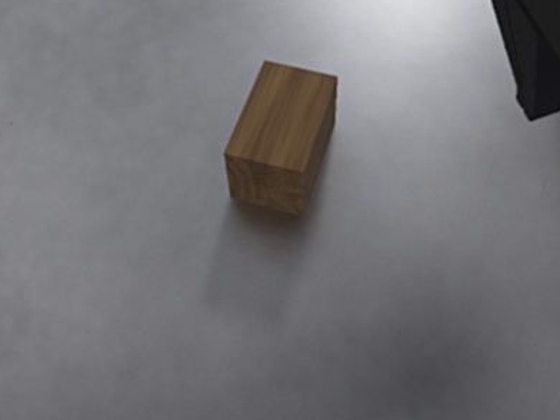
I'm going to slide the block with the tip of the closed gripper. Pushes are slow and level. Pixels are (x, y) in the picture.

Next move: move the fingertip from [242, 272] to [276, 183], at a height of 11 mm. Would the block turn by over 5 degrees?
No
